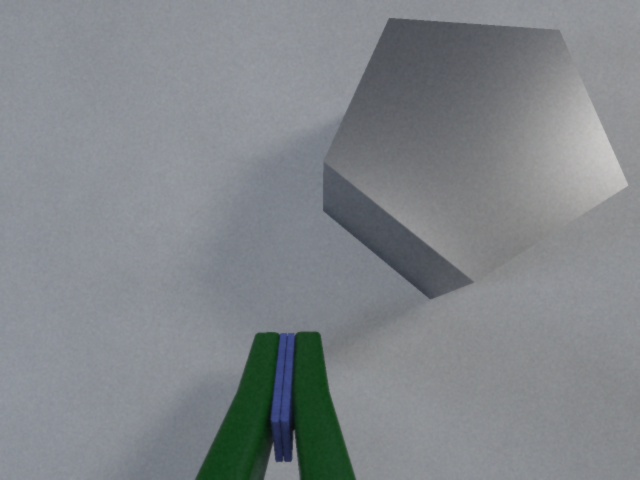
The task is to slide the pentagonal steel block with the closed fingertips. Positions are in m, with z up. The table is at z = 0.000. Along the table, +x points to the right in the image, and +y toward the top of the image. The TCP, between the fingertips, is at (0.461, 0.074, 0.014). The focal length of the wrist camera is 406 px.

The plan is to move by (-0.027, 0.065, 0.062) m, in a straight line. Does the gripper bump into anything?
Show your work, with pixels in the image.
Path of the gripper's tip: (288, 352) to (128, 12)
Height above the table: 0.014 m to 0.077 m
Nothing is in the way.
Answer: No.

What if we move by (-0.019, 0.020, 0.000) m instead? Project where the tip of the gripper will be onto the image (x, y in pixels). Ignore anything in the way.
(229, 286)

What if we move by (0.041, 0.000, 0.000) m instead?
(425, 352)
